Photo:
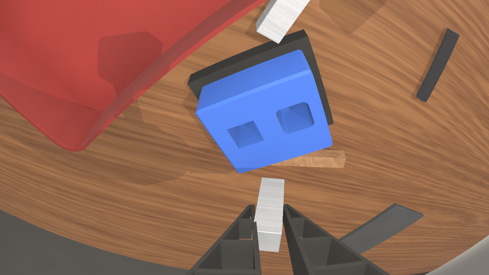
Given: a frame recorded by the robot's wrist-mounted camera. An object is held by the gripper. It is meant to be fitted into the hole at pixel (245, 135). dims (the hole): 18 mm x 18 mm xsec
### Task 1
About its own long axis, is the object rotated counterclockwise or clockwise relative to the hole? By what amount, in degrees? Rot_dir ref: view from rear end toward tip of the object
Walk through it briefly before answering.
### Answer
Across its tip, its midline runs from (261, 186) to (283, 188)
Matched to the hole, that would run from (261, 189) to (282, 184)
So it's rolled about 24° clockwise
Answer: clockwise, 24 deg

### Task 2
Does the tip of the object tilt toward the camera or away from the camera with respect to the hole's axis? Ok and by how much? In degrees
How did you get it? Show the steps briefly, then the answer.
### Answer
If it were straight, the object would be seen about 54° from end-on
It's seen about 35° from end-on
Its rear end leans 54 - 35 = 19° toward the camera, so its tip points away from the camera
Answer: away, 19 deg

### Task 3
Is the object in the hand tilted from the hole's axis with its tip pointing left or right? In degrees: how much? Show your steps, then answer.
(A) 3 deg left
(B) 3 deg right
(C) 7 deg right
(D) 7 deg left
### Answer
Tip at (272, 187)
50 mm back along its center line: (266, 237)
If it were straight, that would be at (277, 252)
The difference has a component of 10.9 px left
At about 1.72 px/mm, that's 10.9 / 1.72 = 6.3 mm
Its rear end leans asin(6.3 / 50) = 7° that way, so its tip points right
Answer: C

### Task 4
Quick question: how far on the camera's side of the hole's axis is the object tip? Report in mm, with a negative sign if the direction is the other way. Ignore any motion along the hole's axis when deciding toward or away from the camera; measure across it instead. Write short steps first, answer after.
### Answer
Tip at (272, 187), hole at (245, 135)
Gap along the axis ≈ 11.6 mm
Pushed straight in, it lands at (271, 174)
Its miss has a component of 40.8 px away from the camera
Scale that way ≈ 1.0 px/mm
Offset = 40.8 / 1.0 = 40.8 mm
Answer: -40.8

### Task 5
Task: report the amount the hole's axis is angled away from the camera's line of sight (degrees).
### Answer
42 deg

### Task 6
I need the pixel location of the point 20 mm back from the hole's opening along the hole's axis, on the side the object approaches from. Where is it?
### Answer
(245, 158)

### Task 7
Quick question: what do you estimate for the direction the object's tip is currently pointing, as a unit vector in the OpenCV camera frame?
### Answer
[0.15, -0.41, 0.90]

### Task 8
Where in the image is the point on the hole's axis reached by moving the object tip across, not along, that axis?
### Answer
(245, 148)
